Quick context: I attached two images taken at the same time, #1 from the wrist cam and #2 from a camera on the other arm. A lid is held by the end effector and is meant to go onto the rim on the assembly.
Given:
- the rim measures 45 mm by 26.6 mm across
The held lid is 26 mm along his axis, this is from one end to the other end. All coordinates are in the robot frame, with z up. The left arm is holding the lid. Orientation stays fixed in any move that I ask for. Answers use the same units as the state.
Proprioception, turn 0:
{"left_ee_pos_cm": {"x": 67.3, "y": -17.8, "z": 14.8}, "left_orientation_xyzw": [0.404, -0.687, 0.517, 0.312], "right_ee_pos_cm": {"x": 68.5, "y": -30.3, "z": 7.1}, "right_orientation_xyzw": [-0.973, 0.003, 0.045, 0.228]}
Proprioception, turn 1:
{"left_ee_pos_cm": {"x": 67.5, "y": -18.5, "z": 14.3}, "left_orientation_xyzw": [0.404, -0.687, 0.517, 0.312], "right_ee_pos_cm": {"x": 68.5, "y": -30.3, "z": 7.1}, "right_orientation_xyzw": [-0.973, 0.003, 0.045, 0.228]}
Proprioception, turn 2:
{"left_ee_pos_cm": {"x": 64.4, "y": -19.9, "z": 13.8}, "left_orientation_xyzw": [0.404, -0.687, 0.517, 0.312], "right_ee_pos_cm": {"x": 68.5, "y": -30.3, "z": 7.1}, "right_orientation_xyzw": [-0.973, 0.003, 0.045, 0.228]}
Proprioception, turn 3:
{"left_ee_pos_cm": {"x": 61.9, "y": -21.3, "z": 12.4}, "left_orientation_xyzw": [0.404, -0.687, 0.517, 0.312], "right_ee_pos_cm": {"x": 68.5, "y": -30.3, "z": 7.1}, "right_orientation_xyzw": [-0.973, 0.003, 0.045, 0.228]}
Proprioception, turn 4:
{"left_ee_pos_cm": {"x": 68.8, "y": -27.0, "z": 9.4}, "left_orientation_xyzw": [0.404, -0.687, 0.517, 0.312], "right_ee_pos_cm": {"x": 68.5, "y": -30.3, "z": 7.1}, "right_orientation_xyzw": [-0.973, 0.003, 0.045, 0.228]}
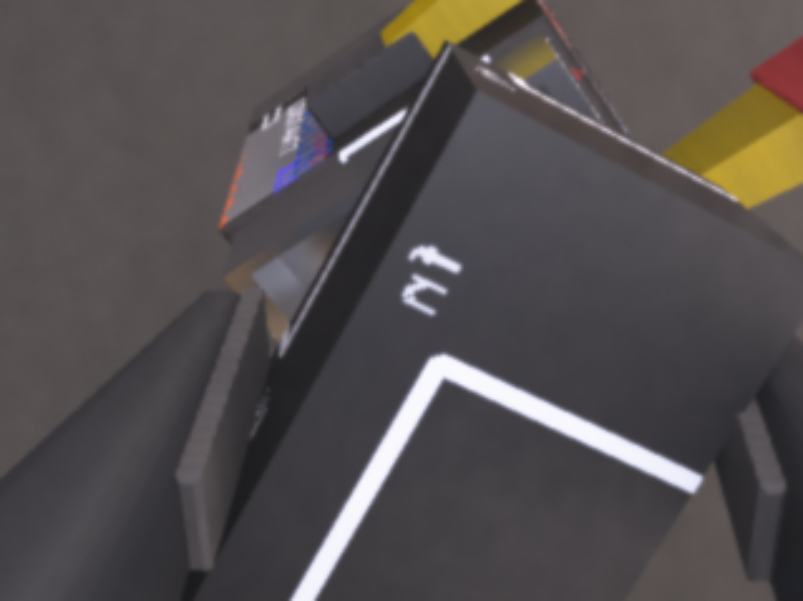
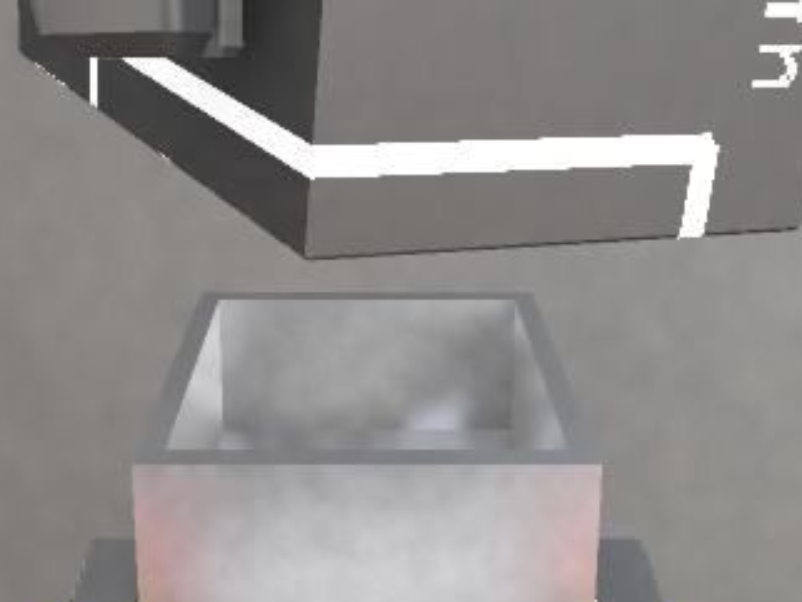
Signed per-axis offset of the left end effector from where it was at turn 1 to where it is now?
{"x": 1.3, "y": -8.5, "z": -4.9}
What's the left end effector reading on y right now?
-27.0
